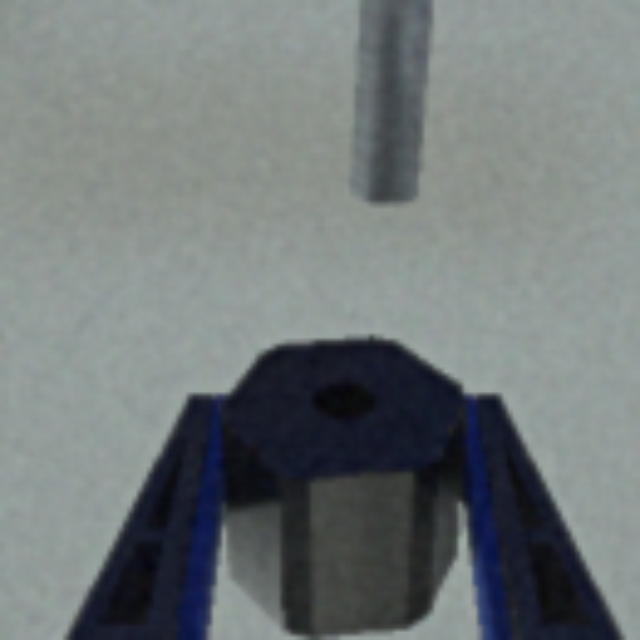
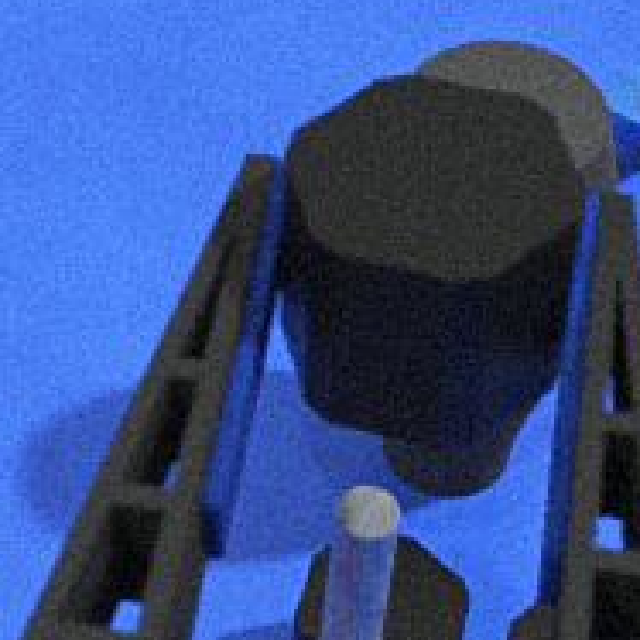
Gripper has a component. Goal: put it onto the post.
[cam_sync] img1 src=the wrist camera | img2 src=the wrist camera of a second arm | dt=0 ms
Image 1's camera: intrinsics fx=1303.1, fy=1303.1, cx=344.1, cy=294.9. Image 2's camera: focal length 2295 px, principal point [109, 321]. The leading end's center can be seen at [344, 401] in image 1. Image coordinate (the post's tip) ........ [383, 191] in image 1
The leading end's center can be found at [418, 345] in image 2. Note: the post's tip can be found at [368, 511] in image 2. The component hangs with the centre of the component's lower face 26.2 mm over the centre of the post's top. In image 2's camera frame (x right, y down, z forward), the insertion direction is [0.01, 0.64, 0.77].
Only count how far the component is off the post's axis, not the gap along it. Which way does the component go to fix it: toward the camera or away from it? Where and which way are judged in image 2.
Toward the camera, 2.0 mm.
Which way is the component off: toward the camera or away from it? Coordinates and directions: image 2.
Away from the camera, 2.0 mm.
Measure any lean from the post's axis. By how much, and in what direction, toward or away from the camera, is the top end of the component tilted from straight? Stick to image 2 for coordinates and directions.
3° away from the camera
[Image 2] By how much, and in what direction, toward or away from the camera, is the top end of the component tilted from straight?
3° away from the camera
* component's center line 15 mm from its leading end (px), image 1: [342, 505]
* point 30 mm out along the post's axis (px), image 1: [366, 441]
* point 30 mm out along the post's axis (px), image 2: [392, 332]
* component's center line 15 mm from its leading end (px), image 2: [428, 235]
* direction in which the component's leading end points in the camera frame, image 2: [0.04, 0.69, 0.73]
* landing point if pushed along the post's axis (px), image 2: [395, 500]
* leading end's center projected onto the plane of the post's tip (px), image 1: [357, 181]
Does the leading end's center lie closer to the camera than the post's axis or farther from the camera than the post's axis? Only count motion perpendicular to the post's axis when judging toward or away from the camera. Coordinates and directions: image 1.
farther
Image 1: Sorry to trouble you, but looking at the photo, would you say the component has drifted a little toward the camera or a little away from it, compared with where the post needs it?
away
